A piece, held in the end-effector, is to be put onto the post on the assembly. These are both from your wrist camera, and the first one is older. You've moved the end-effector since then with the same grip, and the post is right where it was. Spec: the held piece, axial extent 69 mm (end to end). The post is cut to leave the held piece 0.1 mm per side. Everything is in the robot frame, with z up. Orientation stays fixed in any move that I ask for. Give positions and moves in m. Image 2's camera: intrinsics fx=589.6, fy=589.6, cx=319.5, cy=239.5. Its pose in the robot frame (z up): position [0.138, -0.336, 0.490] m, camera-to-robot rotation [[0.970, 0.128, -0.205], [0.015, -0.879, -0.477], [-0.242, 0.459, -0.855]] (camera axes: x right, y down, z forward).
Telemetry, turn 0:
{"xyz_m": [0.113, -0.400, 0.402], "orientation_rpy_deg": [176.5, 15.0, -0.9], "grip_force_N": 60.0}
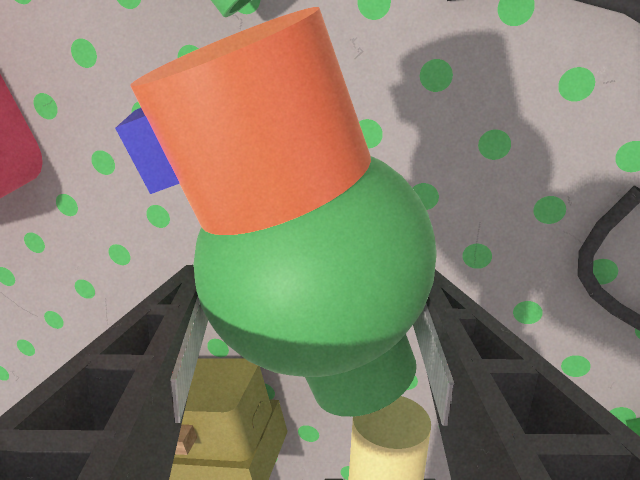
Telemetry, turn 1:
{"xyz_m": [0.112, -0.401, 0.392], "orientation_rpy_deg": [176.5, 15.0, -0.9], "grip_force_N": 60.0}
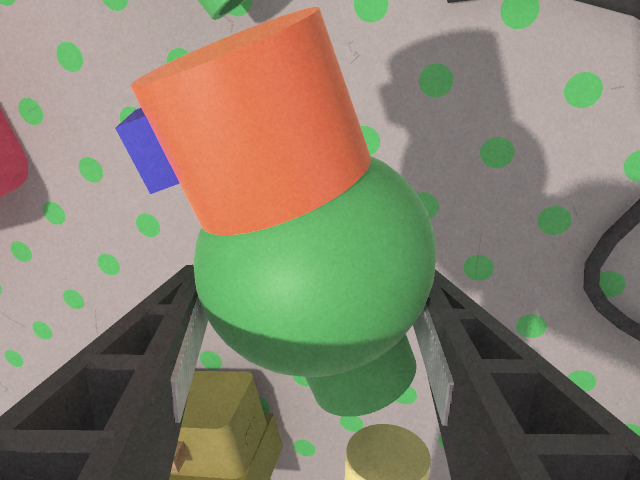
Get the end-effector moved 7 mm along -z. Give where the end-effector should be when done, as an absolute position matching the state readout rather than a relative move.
[0.112, -0.401, 0.385]

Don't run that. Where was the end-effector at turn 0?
[0.113, -0.400, 0.402]
